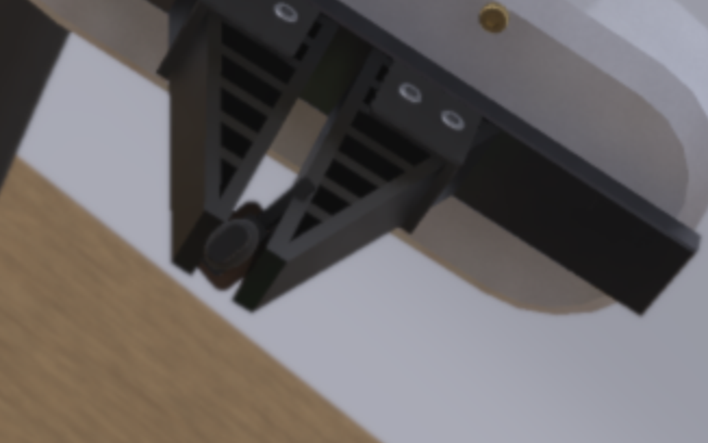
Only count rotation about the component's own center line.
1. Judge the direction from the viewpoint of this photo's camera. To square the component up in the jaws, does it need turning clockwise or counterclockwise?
Counterclockwise
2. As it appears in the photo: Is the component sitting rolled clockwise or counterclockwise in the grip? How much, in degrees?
Clockwise, 18°
